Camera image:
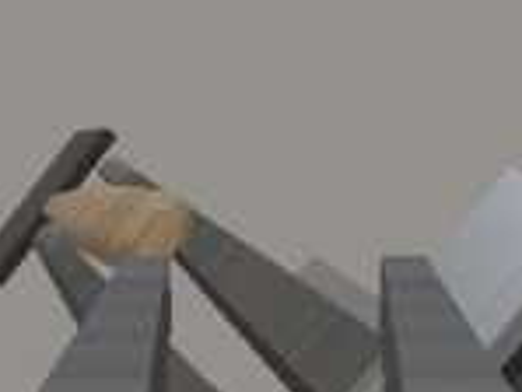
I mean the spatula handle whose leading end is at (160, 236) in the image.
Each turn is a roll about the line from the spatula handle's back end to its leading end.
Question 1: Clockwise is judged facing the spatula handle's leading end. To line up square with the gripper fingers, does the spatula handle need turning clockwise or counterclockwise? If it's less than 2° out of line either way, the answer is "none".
Clockwise
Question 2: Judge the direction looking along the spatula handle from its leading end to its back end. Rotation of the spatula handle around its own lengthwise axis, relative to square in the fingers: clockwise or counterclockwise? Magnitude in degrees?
7° counterclockwise
